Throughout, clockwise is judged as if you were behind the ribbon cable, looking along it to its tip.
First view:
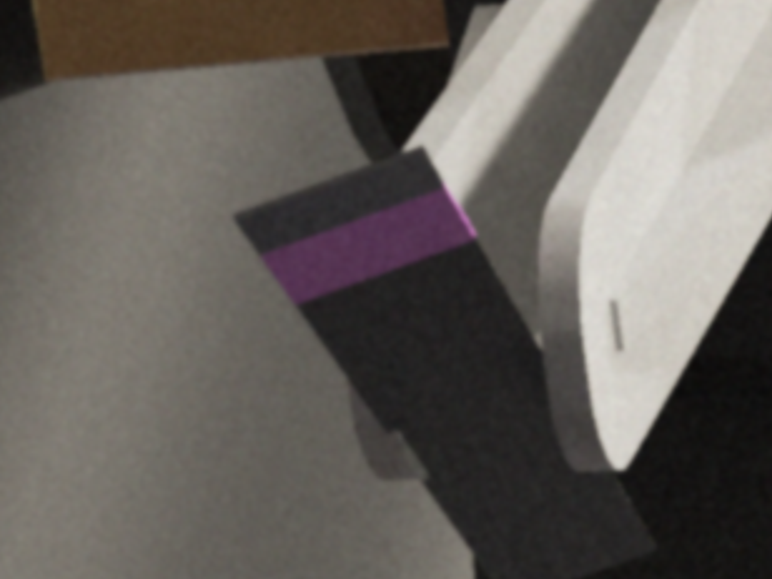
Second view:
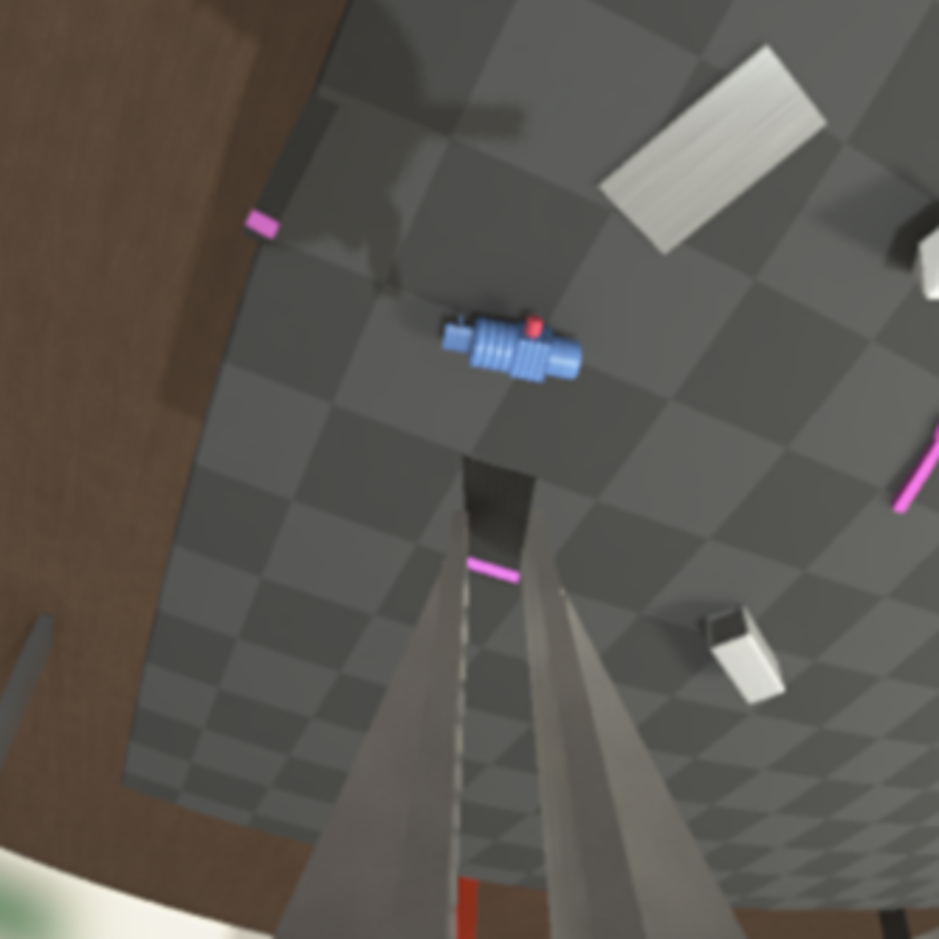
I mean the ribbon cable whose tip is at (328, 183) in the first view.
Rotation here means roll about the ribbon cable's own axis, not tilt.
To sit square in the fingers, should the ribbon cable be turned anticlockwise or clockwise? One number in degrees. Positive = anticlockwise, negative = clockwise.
17.4
